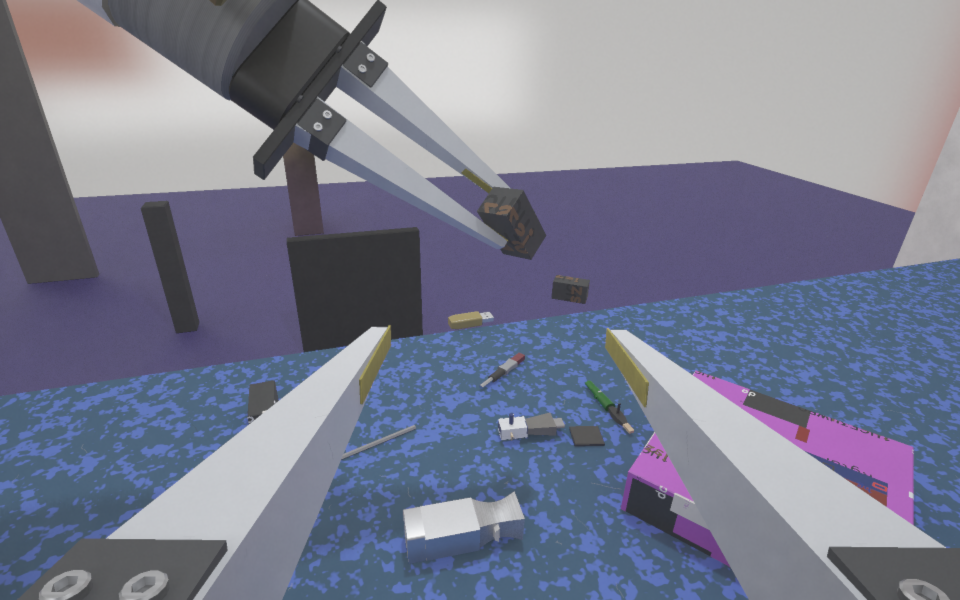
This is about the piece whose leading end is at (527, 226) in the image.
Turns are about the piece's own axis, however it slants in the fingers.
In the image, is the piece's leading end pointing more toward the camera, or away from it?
toward
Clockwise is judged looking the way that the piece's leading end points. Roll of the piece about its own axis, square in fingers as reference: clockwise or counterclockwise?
counterclockwise
